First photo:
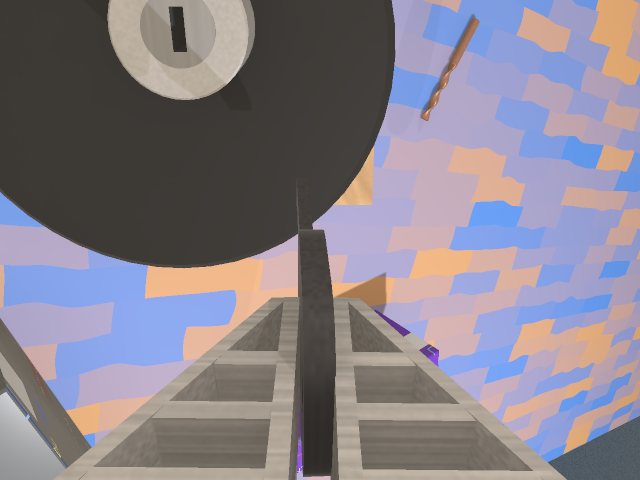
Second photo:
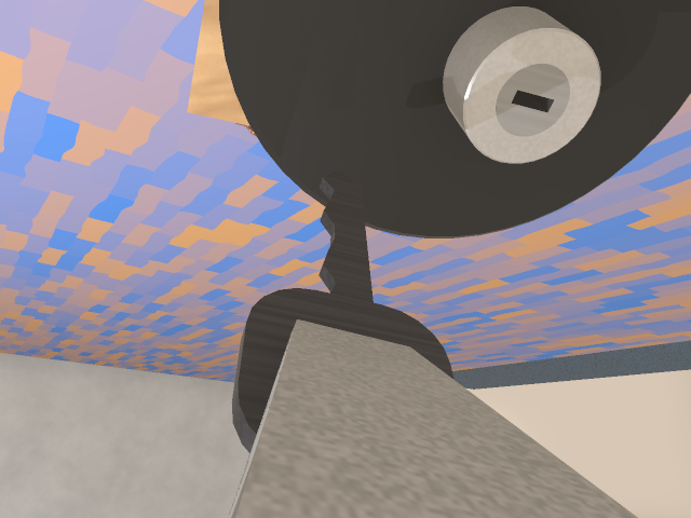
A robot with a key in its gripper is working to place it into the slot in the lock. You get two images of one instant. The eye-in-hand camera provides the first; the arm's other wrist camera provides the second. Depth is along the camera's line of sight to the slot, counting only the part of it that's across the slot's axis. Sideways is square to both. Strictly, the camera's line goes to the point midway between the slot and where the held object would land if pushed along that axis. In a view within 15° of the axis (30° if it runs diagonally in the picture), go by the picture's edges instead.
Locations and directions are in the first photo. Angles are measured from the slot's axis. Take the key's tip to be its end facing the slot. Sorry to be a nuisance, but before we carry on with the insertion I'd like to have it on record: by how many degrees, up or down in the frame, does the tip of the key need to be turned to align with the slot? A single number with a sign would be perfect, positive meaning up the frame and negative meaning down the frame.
-5°
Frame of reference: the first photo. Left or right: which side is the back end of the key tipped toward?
Right
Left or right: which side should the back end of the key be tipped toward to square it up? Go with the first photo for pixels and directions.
Left
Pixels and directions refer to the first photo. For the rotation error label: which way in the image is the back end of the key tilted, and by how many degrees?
Right, 2°
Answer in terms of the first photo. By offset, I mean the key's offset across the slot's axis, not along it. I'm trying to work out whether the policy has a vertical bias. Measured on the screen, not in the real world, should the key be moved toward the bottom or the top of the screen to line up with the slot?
Top
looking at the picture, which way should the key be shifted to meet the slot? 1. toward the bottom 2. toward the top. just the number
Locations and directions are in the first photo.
2
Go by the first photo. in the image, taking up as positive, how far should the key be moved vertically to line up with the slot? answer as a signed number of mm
+28.7 mm
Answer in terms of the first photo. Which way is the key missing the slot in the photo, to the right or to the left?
It's missing it to the right.
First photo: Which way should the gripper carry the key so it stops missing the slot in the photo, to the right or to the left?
It should carry it to the left.
